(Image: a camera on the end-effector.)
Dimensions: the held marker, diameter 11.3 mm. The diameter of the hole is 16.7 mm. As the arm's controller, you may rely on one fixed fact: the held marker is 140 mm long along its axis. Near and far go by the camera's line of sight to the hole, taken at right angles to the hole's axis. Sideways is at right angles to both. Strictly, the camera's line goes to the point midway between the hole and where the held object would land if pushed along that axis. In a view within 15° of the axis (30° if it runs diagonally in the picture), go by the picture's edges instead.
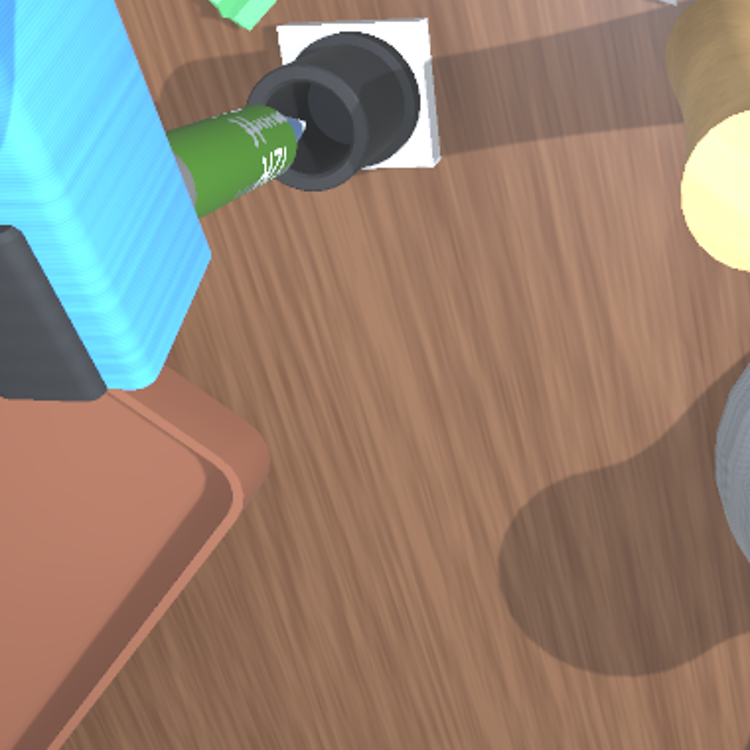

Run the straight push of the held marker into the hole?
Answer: Not yet. Tilt the held marker's rear end 2.2° toward the bottom of the picture and 4.2° further from the camera, pivoting on its leading end. Shift the held marker 3 mm further from the camera. Then slide it straight in.
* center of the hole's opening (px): (305, 129)
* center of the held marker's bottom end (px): (302, 124)
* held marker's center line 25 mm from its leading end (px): (256, 143)
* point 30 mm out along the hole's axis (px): (244, 166)
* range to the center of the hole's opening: 20.9 cm
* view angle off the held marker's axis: 17.5°
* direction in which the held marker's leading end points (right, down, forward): [0.03, -0.34, 0.94]
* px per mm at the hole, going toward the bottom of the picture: 5.8
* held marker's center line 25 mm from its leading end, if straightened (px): (250, 155)
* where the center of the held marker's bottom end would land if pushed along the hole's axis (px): (316, 116)
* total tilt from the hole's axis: 4.7°
